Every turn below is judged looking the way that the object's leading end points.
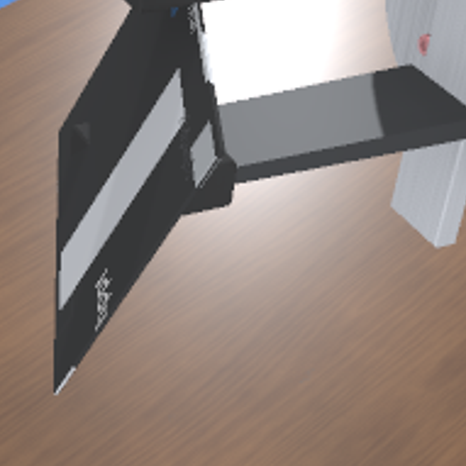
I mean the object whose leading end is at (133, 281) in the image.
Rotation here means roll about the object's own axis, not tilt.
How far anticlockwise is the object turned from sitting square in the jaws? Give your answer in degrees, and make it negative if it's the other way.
25
